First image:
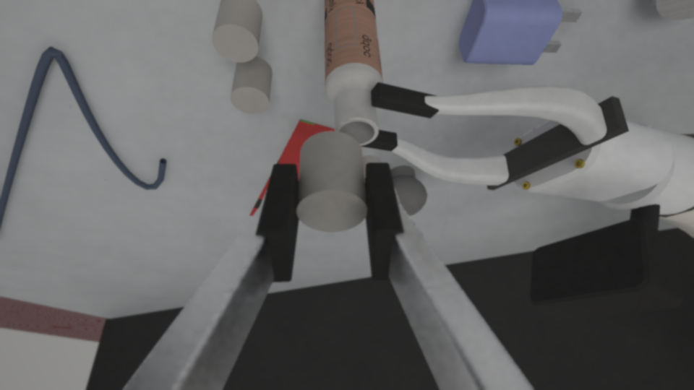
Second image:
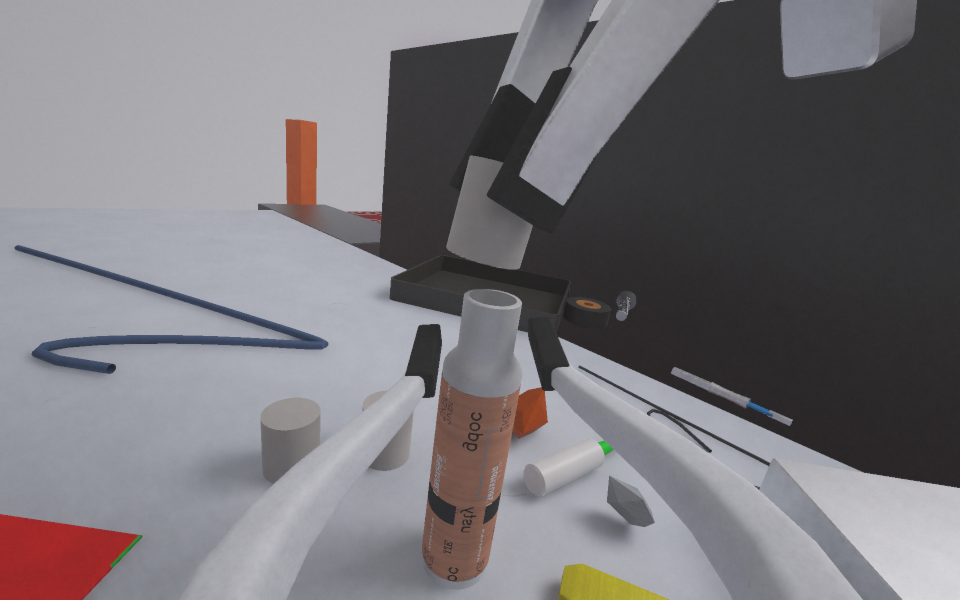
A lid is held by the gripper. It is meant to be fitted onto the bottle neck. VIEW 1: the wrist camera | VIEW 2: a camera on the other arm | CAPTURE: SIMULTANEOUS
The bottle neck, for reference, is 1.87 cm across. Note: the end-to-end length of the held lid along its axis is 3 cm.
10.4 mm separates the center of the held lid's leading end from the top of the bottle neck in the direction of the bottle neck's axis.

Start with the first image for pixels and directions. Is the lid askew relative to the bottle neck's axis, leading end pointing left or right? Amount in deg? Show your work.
Leading end at (331, 154)
20 mm back along its center line: (331, 191)
If it were straight, that would be at (332, 196)
The difference has a component of 0.3 px right
At about 2.62 px/mm, that's 0.3 / 2.62 = 0.1 mm
Its tail end leans asin(0.1 / 20) = 0° that way
Final answer: 0°
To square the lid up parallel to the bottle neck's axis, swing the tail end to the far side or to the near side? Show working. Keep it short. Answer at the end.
If it were straight, the lid would be seen about 53° from end-on
It's seen about 45° from end-on
Its tail end leans 53 - 45 = 8° to the near side, so its leading end points to the far side
Final answer: Far side
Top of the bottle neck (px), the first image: (356, 133)
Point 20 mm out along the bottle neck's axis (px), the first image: (359, 172)
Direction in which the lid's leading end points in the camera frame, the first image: [-0.04, -0.77, 0.63]
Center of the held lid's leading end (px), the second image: (482, 257)
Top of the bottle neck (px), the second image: (493, 297)
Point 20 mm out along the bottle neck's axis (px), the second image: (502, 235)
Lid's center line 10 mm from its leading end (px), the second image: (491, 228)
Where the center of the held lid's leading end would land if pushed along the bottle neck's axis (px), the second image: (478, 287)
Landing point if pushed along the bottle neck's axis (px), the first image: (331, 134)
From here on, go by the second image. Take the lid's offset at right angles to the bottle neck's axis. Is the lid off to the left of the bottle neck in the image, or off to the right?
It's off to the left.
